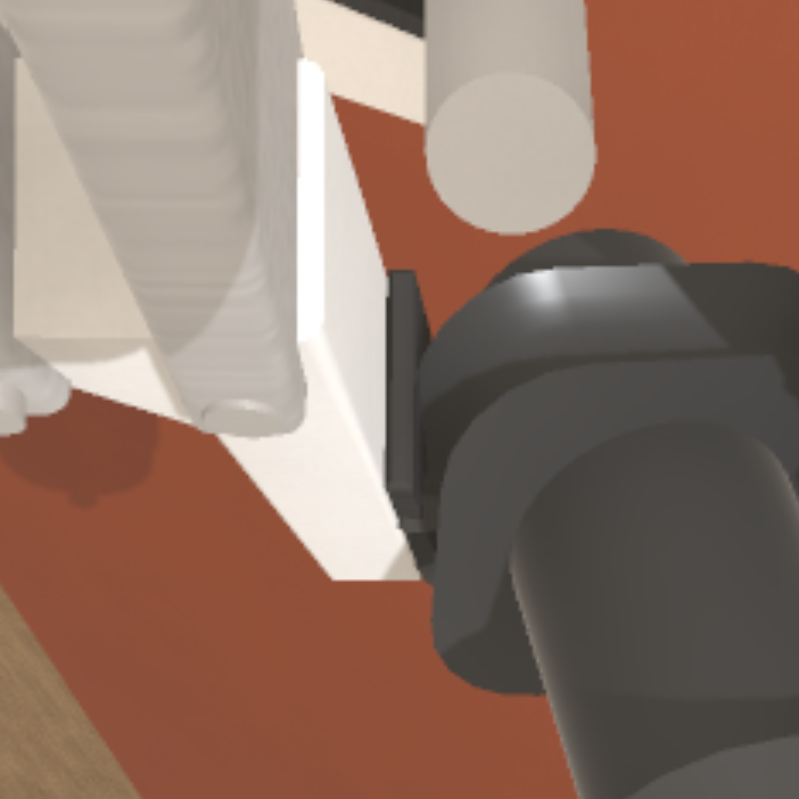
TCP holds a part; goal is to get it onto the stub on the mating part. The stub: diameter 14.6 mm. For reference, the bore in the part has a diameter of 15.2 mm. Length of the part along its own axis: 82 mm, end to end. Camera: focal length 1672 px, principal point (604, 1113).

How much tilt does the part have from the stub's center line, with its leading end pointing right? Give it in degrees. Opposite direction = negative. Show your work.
Leading end at (582, 346)
30 mm back along its center line: (681, 622)
If it were straight, that would be at (600, 632)
The difference has a component of 81.3 px right
At about 13.61 px/mm, that's 81.3 / 13.61 = 6.0 mm
Its tail end leans asin(6.0 / 30) = 12° that way, so its leading end points left
=> -12

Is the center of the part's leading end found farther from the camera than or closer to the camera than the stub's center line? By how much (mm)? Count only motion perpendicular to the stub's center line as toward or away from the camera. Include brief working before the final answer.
Leading end at (582, 346), stub at (510, 157)
Gap along the axis ≈ 22.2 mm
Pushed straight on, it lands at (570, 168)
Its miss has a component of 14.1 px farther from the camera
Scale that way ≈ 10.95 px/mm
Offset = 14.1 / 10.95 = 1.3 mm
=> 1.3 mm farther

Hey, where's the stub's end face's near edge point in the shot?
(505, 72)

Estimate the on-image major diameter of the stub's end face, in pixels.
170

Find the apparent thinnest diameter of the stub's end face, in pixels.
160

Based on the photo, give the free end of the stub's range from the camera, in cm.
16.6 cm

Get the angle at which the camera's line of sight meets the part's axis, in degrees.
41

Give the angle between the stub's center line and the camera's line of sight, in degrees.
34

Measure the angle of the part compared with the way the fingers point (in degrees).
63
